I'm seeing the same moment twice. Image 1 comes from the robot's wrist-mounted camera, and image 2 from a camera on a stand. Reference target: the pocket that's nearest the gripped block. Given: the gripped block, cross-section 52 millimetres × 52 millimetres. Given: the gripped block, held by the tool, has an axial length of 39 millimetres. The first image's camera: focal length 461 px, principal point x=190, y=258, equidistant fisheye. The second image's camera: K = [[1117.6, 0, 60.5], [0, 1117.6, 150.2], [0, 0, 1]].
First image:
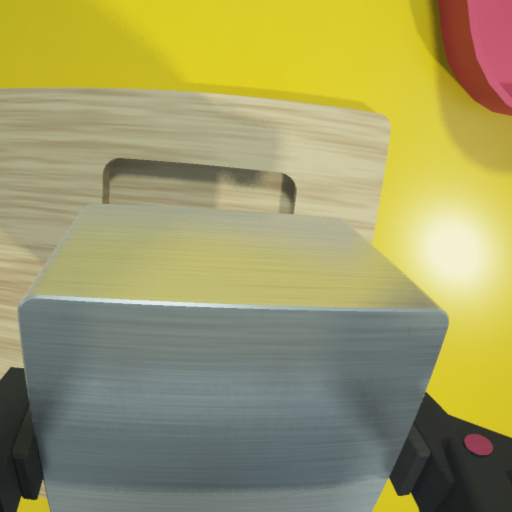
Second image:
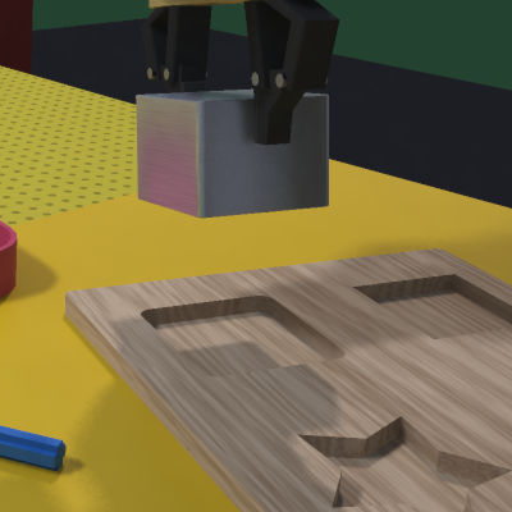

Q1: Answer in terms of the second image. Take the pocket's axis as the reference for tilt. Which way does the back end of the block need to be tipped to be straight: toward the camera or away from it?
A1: The back end needs to be tipped toward the camera.
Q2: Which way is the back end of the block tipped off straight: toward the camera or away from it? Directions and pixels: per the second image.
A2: The back end is tipped away from the camera.
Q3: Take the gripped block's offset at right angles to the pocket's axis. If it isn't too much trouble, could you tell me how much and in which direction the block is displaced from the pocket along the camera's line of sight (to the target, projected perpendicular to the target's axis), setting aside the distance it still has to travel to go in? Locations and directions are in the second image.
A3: 7 mm away from the camera
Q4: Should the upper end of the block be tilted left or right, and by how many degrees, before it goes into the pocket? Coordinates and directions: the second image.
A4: Right, 5.2 degrees
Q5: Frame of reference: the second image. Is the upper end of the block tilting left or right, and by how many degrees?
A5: Left, 5.2 degrees
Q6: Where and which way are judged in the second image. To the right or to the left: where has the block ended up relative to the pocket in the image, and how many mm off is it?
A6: To the left, 7 mm
